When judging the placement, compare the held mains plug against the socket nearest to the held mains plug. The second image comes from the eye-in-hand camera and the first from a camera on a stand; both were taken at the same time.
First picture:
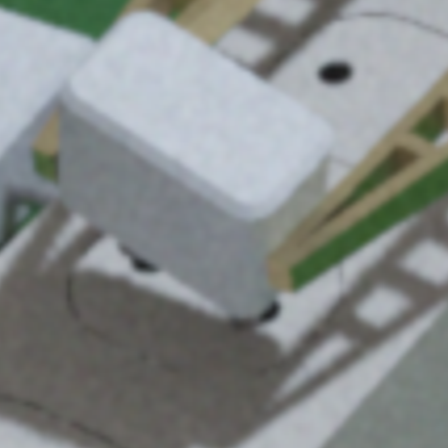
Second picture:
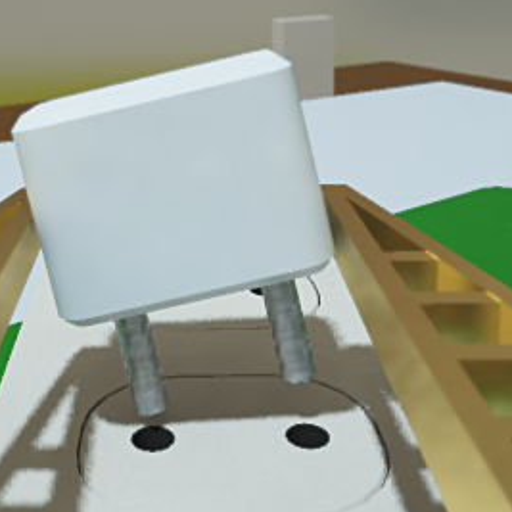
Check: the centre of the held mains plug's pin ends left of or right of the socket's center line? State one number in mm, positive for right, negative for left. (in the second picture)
-0.4
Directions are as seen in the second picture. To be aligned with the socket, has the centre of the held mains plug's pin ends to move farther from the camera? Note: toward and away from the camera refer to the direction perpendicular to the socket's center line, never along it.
No
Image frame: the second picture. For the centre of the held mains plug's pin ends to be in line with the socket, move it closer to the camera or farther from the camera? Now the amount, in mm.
Closer, 3.5 mm
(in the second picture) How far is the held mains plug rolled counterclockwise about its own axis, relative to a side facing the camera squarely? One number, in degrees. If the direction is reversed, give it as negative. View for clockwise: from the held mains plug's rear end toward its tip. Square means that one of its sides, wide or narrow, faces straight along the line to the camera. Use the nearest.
-3.8
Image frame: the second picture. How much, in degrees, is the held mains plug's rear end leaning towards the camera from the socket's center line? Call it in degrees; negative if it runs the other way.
-4.2
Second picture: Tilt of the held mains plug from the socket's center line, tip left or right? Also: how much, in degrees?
Right, 13.2 deg
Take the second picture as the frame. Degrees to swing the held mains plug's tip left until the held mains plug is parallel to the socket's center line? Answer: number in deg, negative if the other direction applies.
13.2
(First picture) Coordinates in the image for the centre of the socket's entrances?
(205, 285)
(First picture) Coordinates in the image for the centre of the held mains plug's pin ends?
(187, 283)
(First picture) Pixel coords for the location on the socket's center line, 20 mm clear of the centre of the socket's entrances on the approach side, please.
(191, 179)
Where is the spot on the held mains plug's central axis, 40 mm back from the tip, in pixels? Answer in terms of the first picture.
(196, 110)
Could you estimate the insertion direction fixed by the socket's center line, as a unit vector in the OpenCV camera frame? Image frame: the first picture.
[0.01, 0.82, 0.57]
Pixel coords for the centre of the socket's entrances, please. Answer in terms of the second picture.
(230, 437)
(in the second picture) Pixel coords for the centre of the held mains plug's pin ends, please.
(226, 393)
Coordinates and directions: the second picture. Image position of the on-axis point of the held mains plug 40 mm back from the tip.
(151, 87)
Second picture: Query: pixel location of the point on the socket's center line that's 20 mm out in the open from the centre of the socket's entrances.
(229, 282)
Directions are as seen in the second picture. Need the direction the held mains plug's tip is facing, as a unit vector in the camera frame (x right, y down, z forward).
[0.24, 0.97, 0.06]
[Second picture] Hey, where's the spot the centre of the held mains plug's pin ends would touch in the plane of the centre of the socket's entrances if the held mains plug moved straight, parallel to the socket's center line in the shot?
(226, 420)
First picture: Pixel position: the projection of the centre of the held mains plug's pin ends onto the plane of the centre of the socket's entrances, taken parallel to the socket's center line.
(190, 302)
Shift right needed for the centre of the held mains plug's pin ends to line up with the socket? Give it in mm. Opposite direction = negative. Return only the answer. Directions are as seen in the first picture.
2.3
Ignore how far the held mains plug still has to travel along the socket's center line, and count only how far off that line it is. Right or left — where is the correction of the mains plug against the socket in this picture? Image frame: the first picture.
Right
